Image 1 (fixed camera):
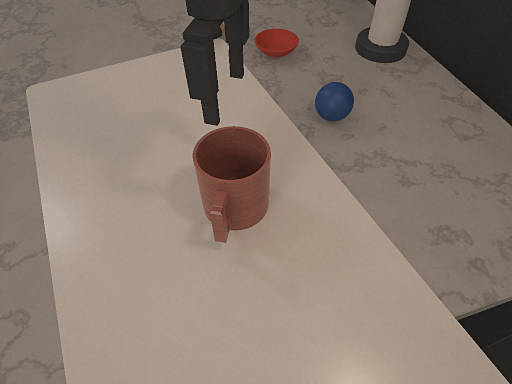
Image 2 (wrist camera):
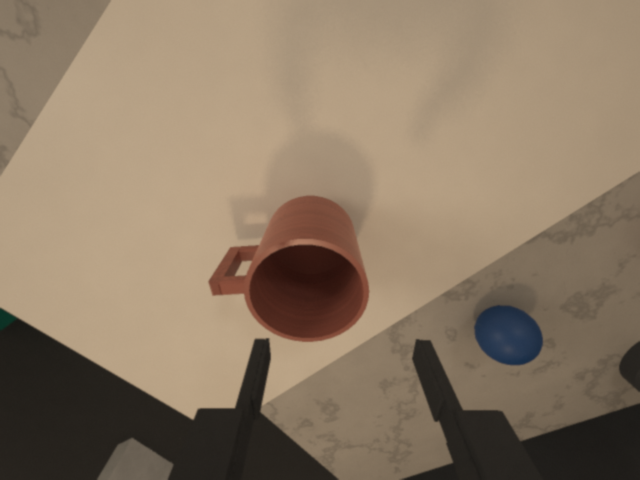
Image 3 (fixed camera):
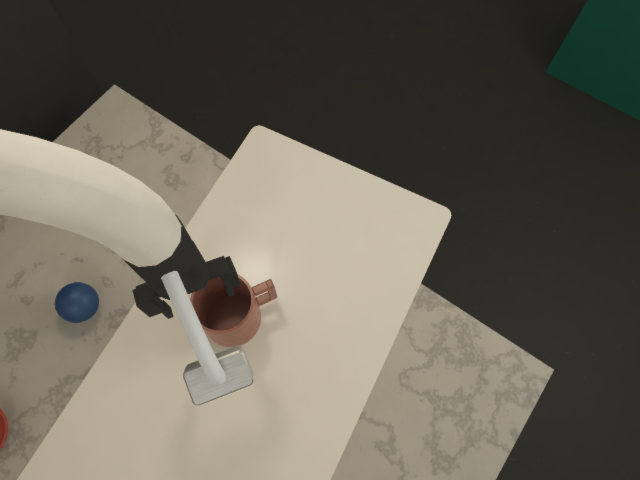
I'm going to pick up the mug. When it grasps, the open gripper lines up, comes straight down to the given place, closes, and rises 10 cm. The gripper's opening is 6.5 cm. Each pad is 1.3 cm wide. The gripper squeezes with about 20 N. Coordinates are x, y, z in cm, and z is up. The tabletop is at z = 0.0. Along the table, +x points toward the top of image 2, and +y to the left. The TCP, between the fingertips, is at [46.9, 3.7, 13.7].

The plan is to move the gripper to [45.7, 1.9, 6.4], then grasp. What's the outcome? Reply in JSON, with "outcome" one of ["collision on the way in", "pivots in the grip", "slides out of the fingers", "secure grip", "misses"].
{"outcome": "secure grip"}

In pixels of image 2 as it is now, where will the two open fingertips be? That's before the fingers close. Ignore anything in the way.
[314, 281] and [406, 281]

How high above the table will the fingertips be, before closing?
6.4 cm
